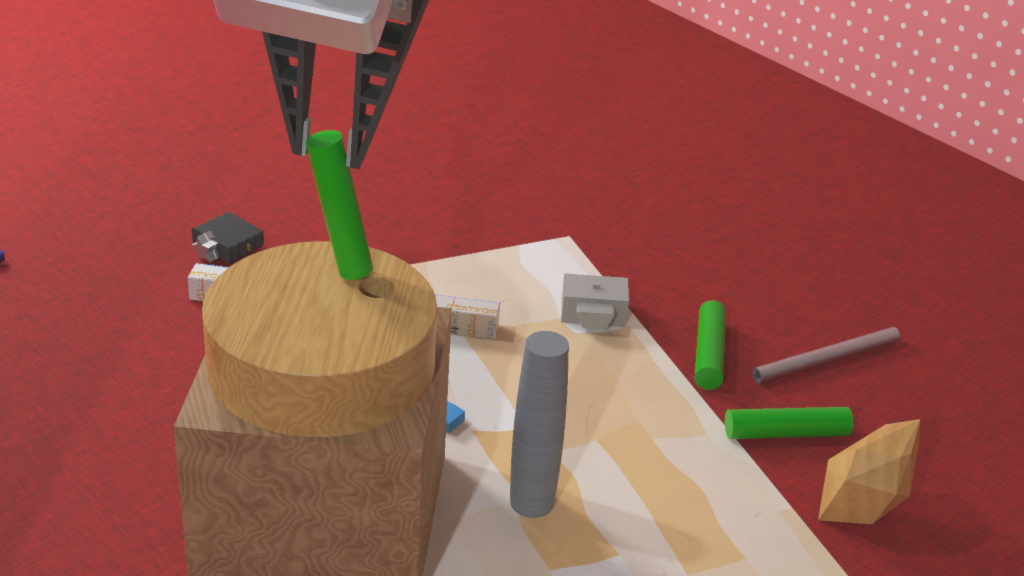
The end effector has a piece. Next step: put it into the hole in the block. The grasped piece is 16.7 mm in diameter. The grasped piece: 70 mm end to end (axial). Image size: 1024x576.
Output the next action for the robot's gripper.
Swing the piece's rear end 12 degrees to the right and 3 degrees nearer to the camera, pivoting on its tip. Shift the piece 9.9 mm to the right and 8.6 mm nearer to the camera. Then slide it straight in.
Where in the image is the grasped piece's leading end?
(356, 270)
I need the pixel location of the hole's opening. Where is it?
(376, 287)
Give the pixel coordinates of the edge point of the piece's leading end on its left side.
(338, 273)
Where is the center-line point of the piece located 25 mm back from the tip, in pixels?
(345, 225)
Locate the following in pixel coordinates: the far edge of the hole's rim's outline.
(376, 277)
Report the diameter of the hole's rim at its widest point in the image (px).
37 px
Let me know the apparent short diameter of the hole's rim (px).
21 px
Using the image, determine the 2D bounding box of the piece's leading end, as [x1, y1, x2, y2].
[338, 260, 373, 279]
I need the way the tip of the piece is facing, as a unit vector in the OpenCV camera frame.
[0.15, 0.83, 0.53]
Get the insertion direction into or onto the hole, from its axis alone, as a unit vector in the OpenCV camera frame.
[-0.06, 0.82, 0.56]
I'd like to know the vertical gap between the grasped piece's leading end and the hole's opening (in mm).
3.9 mm
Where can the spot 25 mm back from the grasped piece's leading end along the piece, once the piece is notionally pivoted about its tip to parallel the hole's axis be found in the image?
(356, 225)
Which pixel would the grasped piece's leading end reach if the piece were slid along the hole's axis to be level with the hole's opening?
(356, 277)
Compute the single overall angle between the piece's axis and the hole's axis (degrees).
12 degrees
